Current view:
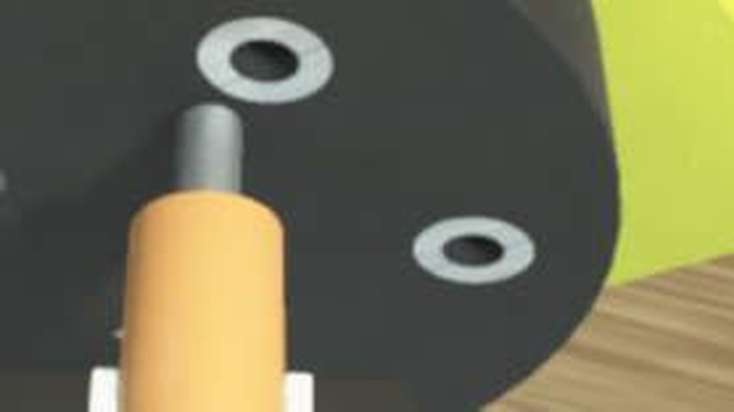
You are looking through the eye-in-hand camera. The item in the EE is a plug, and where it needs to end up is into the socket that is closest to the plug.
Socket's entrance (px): (264, 61)
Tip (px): (209, 116)
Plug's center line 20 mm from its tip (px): (203, 343)
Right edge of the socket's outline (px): (300, 64)
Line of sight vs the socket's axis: 53°
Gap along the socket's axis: 0.3 mm
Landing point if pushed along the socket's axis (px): (209, 113)
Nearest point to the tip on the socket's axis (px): (264, 63)
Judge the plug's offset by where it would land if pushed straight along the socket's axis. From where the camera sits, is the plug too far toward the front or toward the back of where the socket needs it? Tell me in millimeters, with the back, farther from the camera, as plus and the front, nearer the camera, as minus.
+8.1 mm
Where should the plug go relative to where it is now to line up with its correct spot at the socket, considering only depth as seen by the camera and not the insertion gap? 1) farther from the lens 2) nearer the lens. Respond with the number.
2
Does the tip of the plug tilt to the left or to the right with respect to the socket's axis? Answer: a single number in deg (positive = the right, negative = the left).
-4
